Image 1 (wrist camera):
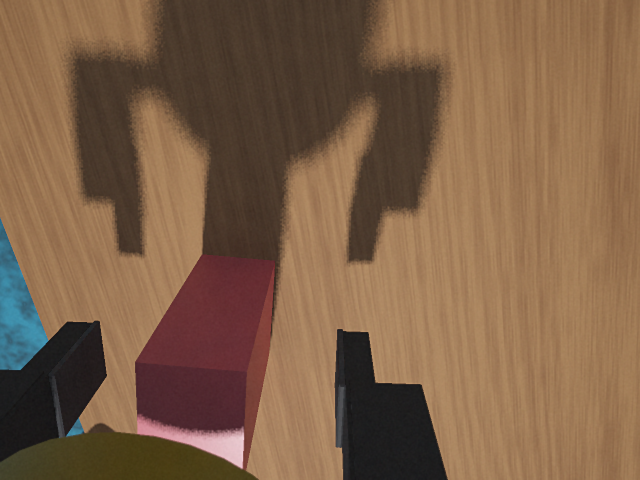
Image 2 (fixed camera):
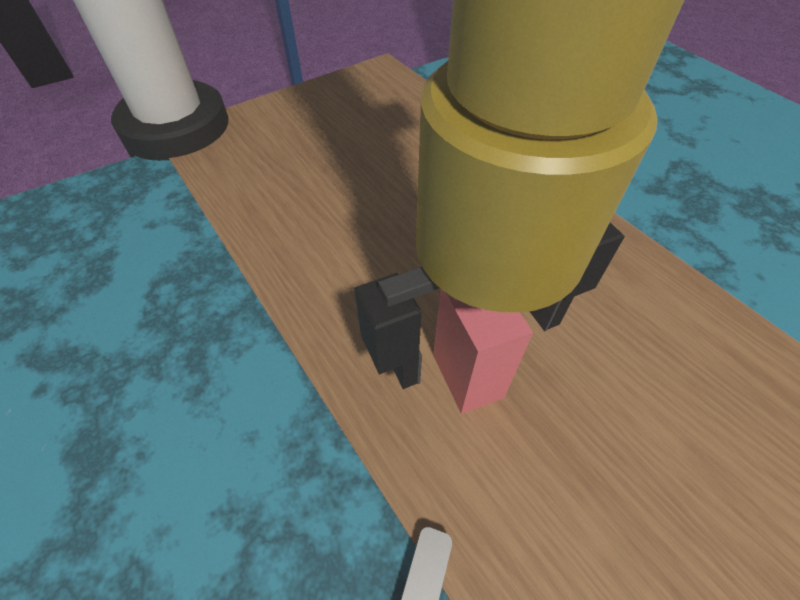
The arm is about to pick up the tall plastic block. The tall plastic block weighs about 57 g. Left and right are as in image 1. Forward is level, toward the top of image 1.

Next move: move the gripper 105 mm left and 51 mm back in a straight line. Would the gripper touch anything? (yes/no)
yes
